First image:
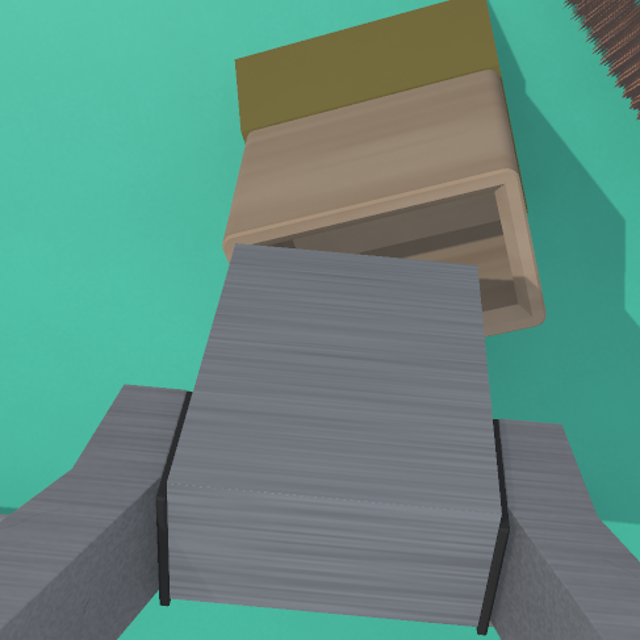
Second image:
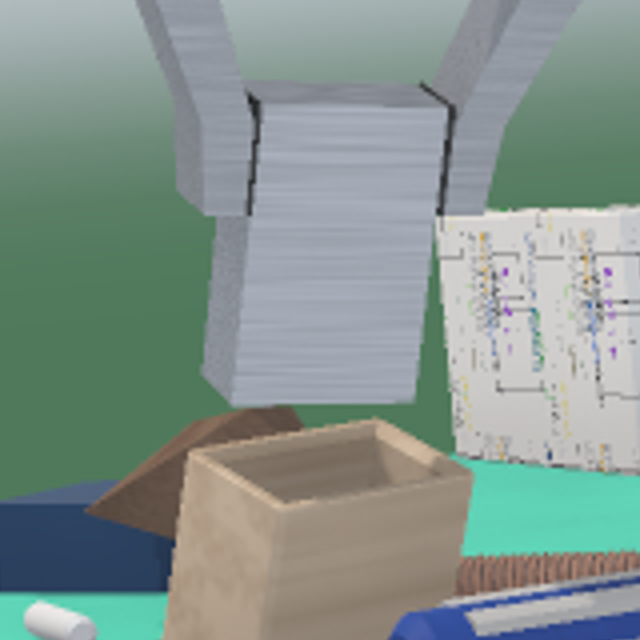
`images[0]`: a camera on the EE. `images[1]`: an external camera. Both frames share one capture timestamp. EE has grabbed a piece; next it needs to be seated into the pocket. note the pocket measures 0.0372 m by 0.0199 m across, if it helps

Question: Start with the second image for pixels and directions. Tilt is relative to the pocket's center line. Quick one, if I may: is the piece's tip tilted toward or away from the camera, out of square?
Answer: Toward
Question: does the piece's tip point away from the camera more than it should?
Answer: no
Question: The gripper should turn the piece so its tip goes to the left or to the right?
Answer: So the tip goes to the left.
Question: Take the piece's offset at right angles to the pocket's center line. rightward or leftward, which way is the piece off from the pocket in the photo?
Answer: leftward
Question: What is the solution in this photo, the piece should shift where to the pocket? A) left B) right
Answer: B
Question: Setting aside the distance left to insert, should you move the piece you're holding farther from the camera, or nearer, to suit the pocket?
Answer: Nearer
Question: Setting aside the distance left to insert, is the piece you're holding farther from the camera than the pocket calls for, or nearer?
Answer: Farther
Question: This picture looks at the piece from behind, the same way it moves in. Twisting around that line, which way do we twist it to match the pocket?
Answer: Counterclockwise.
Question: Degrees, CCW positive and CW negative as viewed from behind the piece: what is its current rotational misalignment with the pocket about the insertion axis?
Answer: -20.0°
